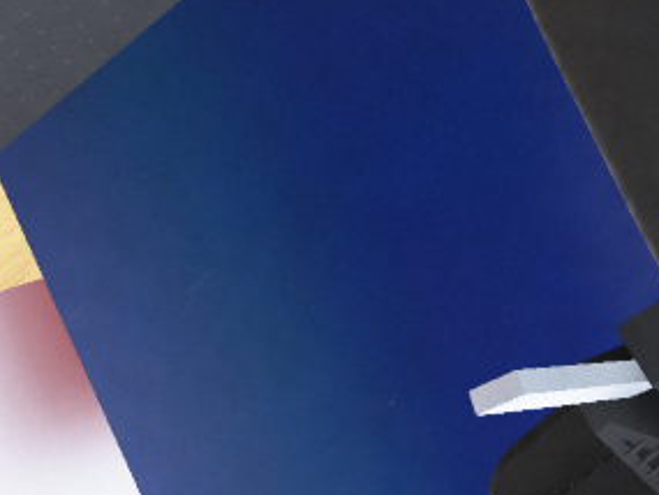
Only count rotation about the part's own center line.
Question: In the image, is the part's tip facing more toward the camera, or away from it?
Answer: toward
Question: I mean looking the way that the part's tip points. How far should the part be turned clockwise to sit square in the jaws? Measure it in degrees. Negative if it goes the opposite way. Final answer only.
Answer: 16
